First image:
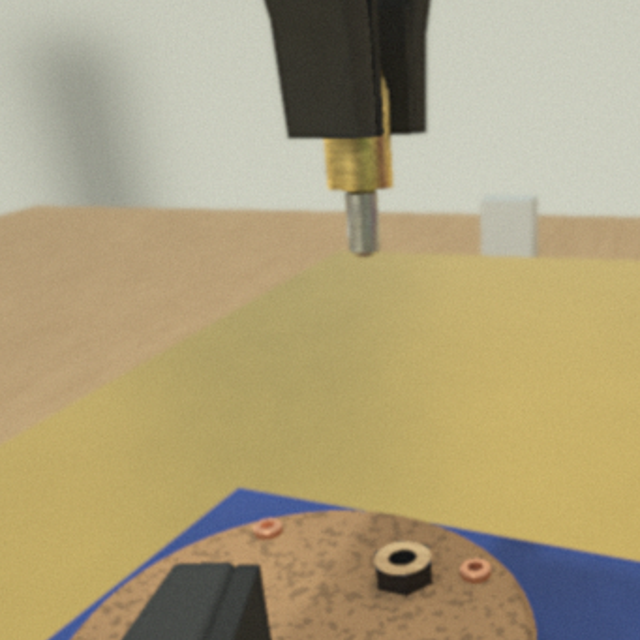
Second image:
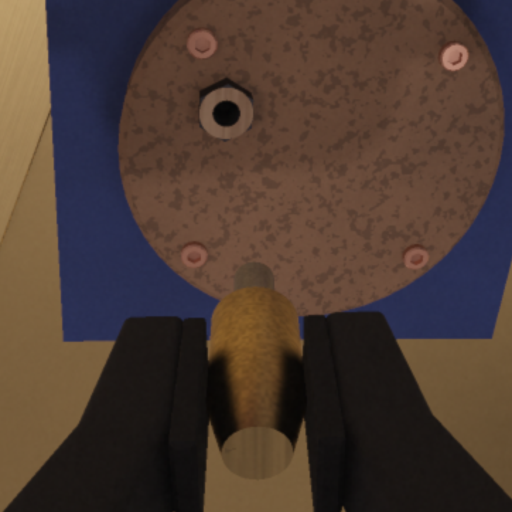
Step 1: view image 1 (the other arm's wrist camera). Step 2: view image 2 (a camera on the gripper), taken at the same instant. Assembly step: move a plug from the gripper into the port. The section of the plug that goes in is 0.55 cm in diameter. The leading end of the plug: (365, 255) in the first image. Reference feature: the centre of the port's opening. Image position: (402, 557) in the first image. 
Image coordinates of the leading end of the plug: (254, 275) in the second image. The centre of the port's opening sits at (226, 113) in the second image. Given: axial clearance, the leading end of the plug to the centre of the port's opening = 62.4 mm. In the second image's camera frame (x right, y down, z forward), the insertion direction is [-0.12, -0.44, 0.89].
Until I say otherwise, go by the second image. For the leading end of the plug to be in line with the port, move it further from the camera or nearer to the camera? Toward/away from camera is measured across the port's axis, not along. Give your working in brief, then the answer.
The second image: tip at (254, 275), port at (226, 113)
The first image: tip at (365, 255), port at (402, 557)
Let g be the gap along the axis, d the offset away from the second image's camera, and s the offset to the right in the second image
s ≈ -0.2 mm
In the second image it looks 22.6 mm out along the axis: 0.34 g + 0.94 d = 22.6
In the first image it looks 51.5 mm out along the axis: 0.82 g + 0.16 d - 0.55 s = 51.5
Solving: g = 62.4 mm, d = 1.5 mm
Answer: Nearer

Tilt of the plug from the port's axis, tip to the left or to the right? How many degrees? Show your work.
Tip at (254, 275)
30 mm back along its center line: (257, 435)
If it were straight, that would be at (281, 432)
The difference has a component of 24.8 px to the left
At about 9.82 px/mm, that's 24.8 / 9.82 = 2.5 mm
Its rear end leans asin(2.5 / 30) = 5° that way, so its tip points to the right
Answer: Right, 5 deg
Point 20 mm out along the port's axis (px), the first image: (394, 472)
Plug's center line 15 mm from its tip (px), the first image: (358, 162)
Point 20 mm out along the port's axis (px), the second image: (232, 149)
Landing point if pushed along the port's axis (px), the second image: (226, 120)
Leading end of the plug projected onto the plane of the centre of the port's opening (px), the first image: (395, 556)

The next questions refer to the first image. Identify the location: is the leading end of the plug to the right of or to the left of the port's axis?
Left
